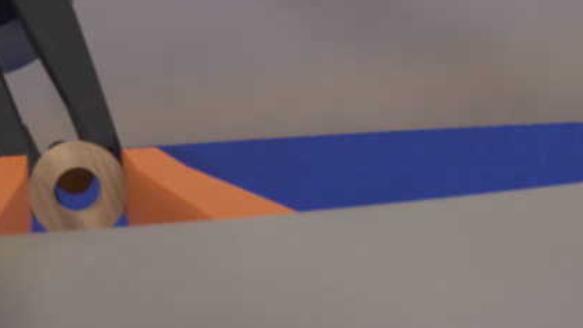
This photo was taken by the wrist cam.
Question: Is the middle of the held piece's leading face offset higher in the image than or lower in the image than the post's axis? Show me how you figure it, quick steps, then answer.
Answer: Leading end at (76, 188), post at (74, 175)
Gap along the axis ≈ 1.0 mm
Pushed straight on, it lands at (76, 187)
Its miss has a component of 12.7 px down in the image
Scale that way ≈ 3.86 px/mm
Offset = 12.7 / 3.86 = 3.3 mm
Final answer: Lower

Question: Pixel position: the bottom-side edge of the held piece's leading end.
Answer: (76, 234)

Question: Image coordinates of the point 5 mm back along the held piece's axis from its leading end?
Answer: (77, 190)

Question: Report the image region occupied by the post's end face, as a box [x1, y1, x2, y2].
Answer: [54, 155, 94, 194]
